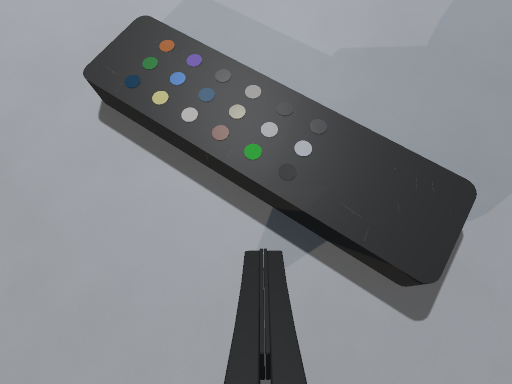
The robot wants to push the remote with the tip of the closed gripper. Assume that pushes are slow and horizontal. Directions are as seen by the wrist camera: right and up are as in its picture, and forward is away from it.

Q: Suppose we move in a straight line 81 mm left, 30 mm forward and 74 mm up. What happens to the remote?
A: It slides along with almost no turn.

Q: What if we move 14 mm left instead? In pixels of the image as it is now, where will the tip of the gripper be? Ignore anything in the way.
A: (228, 260)

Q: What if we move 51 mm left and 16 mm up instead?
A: (134, 219)
